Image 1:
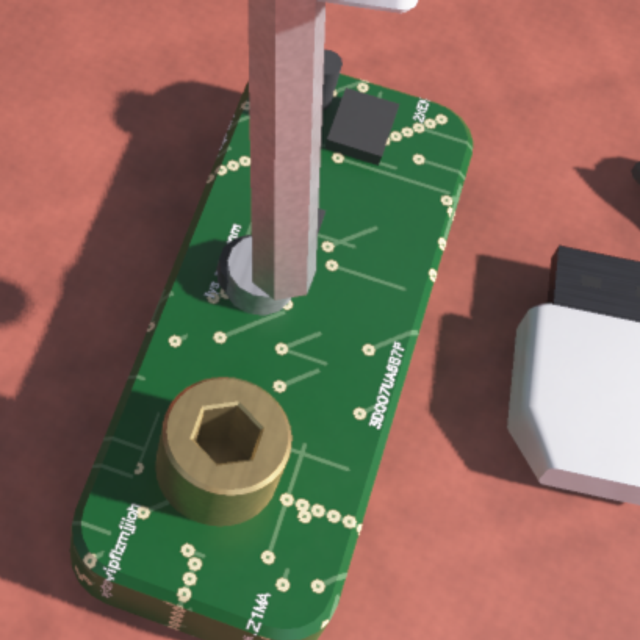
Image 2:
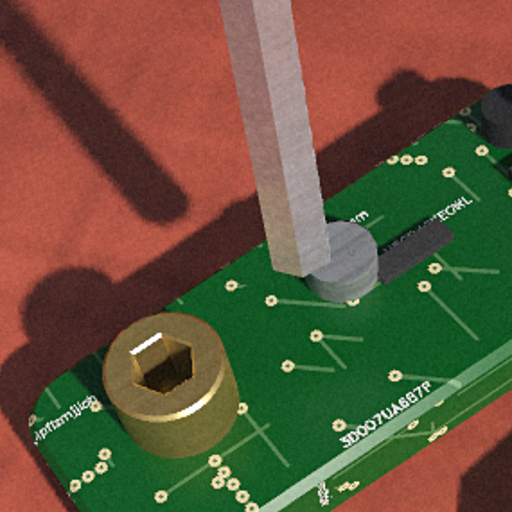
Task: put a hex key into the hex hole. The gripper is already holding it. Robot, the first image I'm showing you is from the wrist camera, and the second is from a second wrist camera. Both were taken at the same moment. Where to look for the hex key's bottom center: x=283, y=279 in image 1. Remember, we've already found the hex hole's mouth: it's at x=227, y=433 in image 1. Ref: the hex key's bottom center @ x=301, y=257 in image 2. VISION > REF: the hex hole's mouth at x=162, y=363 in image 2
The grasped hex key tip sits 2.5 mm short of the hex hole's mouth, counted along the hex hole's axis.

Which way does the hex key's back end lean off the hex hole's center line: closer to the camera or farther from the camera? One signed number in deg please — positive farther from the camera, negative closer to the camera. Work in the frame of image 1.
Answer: 7.8

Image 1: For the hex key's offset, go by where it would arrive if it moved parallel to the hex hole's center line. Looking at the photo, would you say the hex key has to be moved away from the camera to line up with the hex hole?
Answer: No

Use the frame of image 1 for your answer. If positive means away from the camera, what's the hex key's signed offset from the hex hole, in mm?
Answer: +16.9 mm

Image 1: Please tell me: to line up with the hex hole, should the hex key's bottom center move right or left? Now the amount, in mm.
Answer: left, 0.8 mm
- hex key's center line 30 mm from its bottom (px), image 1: x=286, y=39
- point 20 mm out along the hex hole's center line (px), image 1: x=257, y=333
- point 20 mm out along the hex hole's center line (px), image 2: x=114, y=251
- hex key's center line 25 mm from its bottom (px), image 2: x=263, y=46
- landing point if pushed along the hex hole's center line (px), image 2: x=304, y=271
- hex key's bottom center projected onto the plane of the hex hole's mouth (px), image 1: x=280, y=292

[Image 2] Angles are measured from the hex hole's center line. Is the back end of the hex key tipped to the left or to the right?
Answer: right

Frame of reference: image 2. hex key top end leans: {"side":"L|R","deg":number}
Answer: {"side":"R","deg":3.1}
